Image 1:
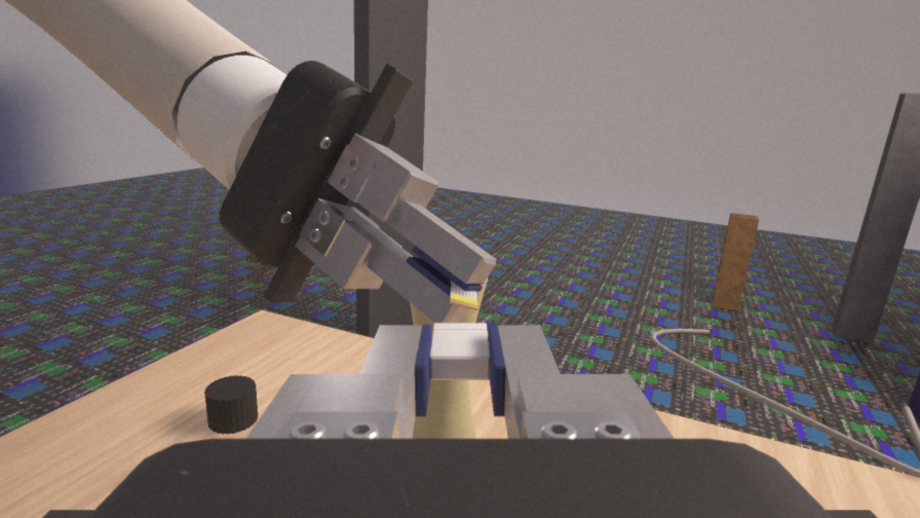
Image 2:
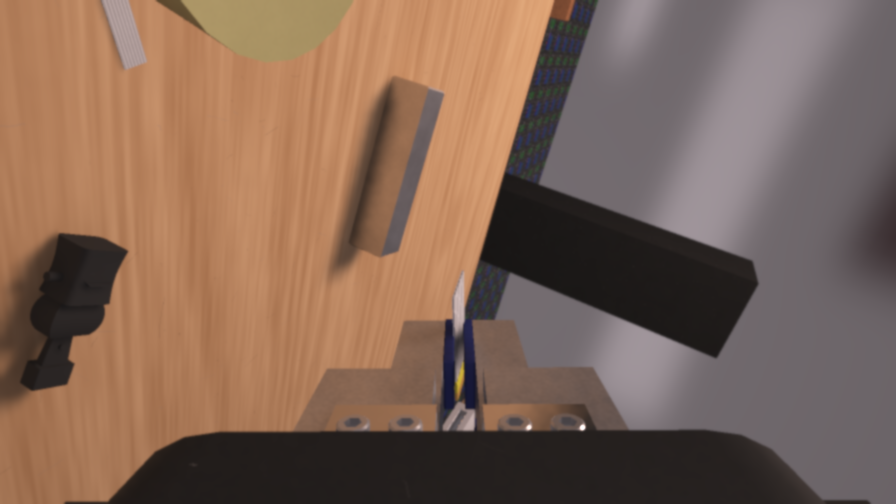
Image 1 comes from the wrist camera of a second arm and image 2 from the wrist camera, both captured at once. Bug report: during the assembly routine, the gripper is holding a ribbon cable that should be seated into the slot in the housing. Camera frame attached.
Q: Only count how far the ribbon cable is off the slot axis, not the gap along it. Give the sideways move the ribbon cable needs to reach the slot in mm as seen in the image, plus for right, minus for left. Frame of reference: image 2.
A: -1.7 mm
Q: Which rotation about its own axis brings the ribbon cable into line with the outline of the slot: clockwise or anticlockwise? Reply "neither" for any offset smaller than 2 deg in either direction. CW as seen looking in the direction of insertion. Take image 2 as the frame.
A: Clockwise
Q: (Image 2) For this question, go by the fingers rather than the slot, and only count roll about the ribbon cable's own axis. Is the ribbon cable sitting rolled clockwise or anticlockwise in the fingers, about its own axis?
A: Clockwise
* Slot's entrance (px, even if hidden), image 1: (459, 333)
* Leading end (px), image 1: (464, 306)
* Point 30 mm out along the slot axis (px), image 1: (459, 301)
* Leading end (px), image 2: (460, 387)
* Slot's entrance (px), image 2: (455, 423)
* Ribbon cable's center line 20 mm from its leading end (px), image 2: (459, 347)
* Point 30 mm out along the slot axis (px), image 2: (454, 372)
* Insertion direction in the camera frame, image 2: [0.02, 0.72, 0.70]
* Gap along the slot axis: 21.3 mm
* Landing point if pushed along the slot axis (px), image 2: (460, 422)
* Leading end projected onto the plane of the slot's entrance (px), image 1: (464, 329)
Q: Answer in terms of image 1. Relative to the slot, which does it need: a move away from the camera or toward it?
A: away
